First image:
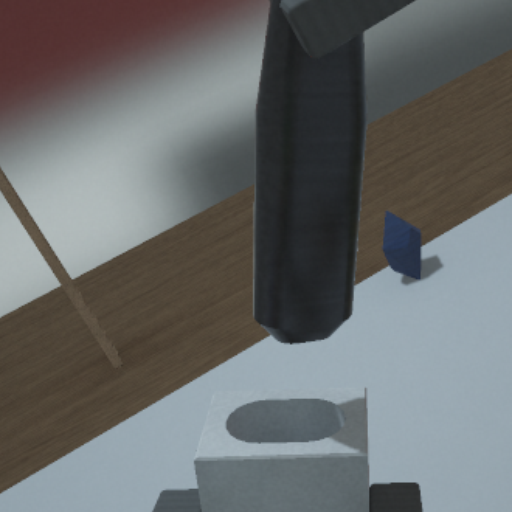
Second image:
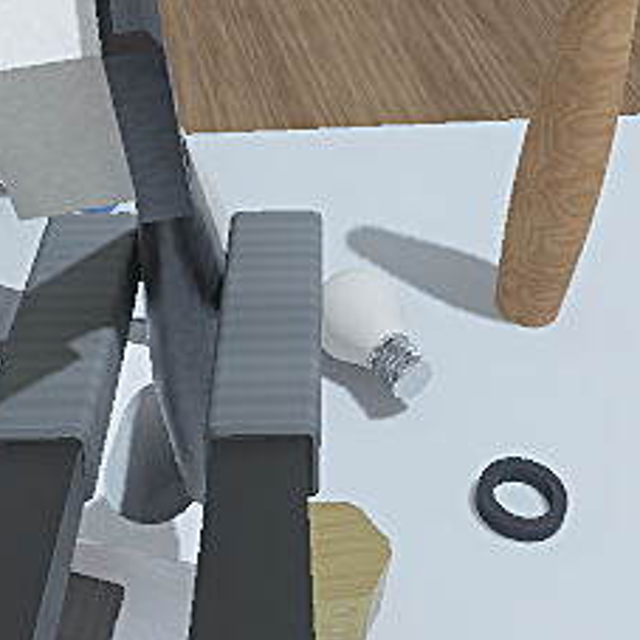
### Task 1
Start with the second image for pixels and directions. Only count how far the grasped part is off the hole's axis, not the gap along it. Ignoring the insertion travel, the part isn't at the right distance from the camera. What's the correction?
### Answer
Move it farther from the camera.
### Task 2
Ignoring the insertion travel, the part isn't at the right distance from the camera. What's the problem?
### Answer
It's too close to the camera.
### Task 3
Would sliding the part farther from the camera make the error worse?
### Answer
No
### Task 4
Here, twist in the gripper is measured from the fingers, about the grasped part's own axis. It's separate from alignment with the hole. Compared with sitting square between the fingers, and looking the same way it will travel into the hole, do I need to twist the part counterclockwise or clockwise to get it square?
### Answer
clockwise
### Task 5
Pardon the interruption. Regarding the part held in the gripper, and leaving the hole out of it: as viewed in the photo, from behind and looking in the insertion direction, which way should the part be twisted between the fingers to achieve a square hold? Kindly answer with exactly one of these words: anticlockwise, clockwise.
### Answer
clockwise
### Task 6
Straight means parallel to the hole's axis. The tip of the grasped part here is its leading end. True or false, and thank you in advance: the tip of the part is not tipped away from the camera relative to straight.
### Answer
False
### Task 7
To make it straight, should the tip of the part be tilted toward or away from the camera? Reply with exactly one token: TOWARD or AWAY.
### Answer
TOWARD
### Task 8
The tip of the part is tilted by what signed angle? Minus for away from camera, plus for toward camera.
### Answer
-5°
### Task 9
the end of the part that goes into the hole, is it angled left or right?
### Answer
right
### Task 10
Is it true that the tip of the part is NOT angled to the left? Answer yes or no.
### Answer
yes
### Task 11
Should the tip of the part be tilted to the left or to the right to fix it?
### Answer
The tip should be tilted to the left.
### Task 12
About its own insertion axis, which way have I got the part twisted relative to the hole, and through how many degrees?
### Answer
Counterclockwise, through 24 degrees.
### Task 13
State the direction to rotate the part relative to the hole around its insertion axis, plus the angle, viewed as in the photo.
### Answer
clockwise, 24°
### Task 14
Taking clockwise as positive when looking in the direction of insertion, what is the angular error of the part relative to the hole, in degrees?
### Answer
-24°
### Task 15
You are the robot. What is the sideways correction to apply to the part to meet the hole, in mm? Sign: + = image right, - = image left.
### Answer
-7 mm
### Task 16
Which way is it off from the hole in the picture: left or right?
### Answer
Right
